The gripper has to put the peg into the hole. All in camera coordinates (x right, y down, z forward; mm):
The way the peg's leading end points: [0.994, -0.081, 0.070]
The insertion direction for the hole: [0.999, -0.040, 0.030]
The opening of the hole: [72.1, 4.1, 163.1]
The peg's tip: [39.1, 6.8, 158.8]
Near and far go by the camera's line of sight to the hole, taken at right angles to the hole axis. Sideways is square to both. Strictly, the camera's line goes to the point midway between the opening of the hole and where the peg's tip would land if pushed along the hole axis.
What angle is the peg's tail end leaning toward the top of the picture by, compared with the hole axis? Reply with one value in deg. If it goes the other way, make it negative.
-2.4
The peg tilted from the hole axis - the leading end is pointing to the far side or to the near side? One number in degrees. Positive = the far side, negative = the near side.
2.2
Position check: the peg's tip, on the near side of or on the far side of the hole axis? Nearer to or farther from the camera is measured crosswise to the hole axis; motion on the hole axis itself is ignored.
near side
